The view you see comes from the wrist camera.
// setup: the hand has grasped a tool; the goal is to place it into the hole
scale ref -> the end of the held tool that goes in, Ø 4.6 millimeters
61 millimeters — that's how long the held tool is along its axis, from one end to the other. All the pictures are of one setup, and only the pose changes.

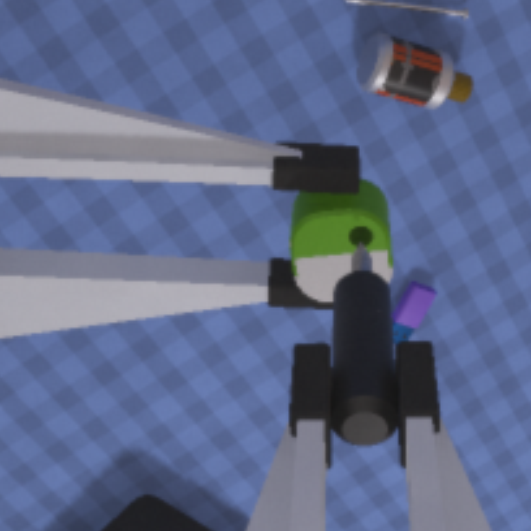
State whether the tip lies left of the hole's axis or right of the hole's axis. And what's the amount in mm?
0.0 mm

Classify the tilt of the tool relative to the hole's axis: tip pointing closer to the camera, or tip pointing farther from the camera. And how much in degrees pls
0°

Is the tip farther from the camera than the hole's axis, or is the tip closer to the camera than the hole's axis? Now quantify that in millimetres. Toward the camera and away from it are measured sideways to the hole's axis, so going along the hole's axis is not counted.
0.0 mm

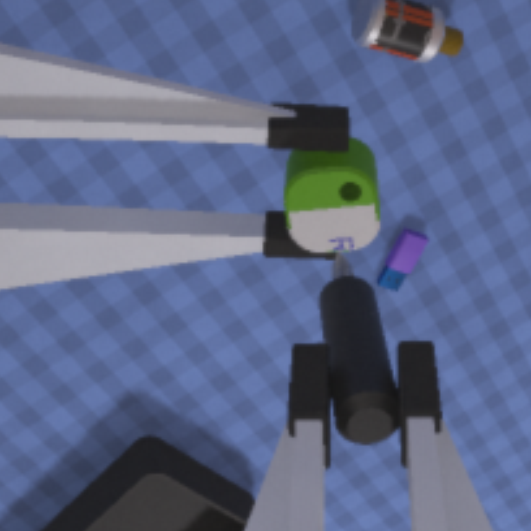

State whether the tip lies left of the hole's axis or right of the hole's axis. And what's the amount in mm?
2.4 mm left

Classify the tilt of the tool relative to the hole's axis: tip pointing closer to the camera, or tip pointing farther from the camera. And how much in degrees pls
6° farther

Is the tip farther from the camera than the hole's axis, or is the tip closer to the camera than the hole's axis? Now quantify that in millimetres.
2.0 mm farther

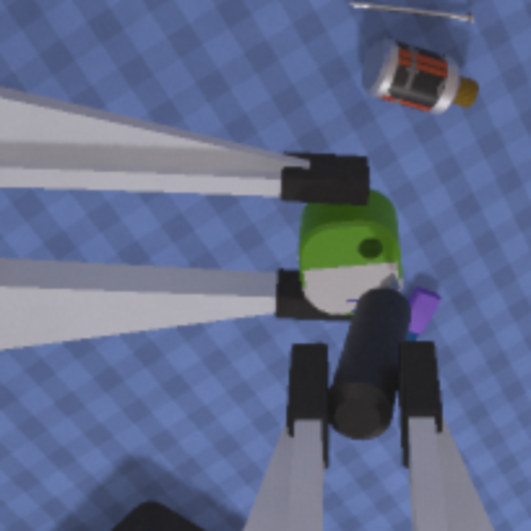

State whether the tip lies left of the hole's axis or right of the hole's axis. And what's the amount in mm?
4.7 mm right

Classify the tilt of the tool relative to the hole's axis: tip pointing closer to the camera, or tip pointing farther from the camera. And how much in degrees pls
10° farther

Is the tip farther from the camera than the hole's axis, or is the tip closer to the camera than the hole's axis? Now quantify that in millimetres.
6.7 mm farther

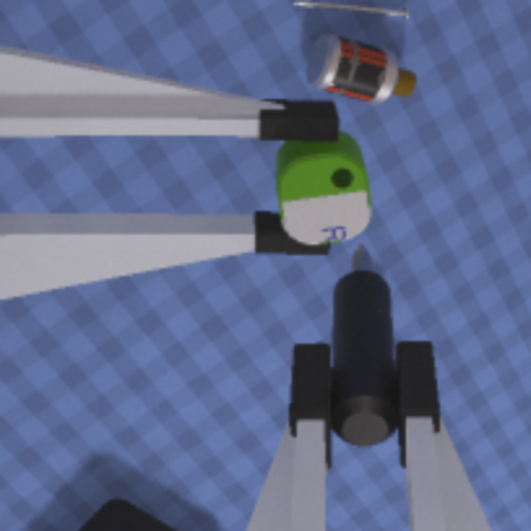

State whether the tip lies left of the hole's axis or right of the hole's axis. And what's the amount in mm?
1.4 mm right

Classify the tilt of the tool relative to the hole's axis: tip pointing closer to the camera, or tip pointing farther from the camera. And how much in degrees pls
2° closer

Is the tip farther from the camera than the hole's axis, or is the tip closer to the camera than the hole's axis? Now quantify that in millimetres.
2.9 mm farther

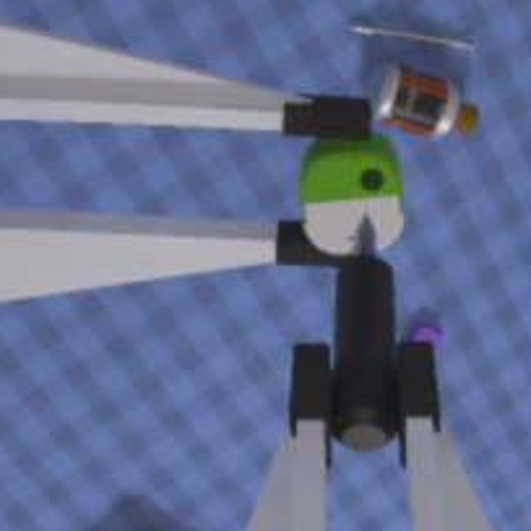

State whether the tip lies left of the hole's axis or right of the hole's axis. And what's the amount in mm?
1.6 mm left

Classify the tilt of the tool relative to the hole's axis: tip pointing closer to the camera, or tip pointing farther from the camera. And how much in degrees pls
17° closer

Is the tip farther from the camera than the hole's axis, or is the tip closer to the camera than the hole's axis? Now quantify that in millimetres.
5.2 mm farther

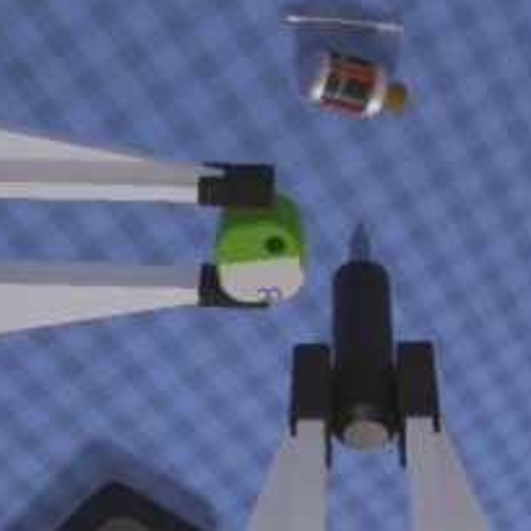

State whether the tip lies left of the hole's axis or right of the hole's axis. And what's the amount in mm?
19.8 mm right

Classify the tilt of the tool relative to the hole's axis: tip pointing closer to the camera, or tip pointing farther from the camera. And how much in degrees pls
6° closer

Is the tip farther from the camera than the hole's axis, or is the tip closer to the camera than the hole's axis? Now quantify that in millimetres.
25.0 mm closer

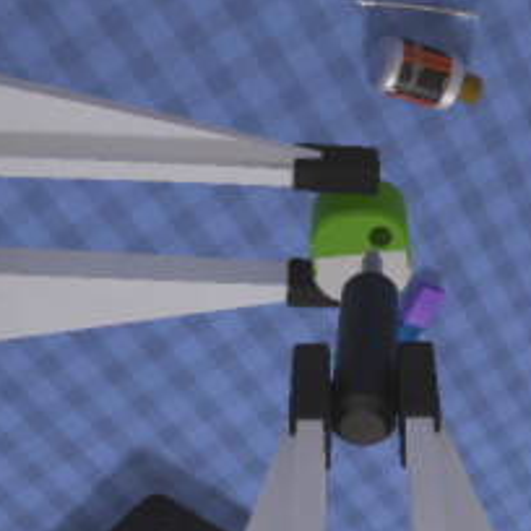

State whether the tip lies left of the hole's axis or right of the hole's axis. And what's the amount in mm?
1.8 mm left

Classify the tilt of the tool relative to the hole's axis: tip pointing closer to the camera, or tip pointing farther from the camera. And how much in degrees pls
1° farther

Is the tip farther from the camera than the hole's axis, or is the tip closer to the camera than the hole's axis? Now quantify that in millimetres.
1.1 mm closer

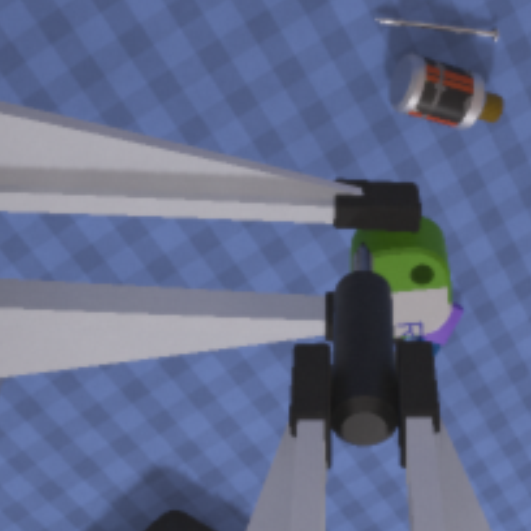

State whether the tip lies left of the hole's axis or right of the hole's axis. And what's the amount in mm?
12.7 mm left

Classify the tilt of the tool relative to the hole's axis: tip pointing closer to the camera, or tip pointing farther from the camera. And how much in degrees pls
0°

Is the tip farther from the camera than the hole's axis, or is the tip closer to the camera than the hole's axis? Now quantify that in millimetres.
9.5 mm closer
